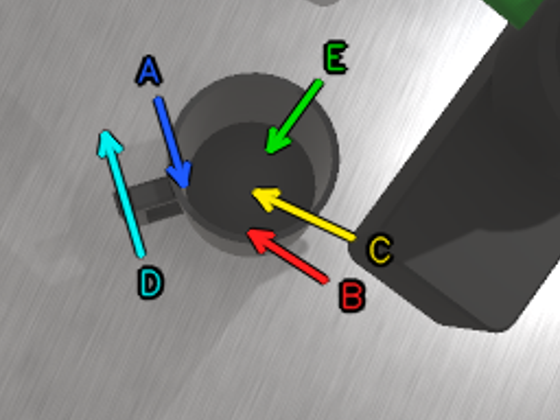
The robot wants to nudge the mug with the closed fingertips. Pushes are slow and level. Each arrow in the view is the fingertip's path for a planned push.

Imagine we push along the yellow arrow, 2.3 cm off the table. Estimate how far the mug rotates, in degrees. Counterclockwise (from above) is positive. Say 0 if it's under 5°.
0
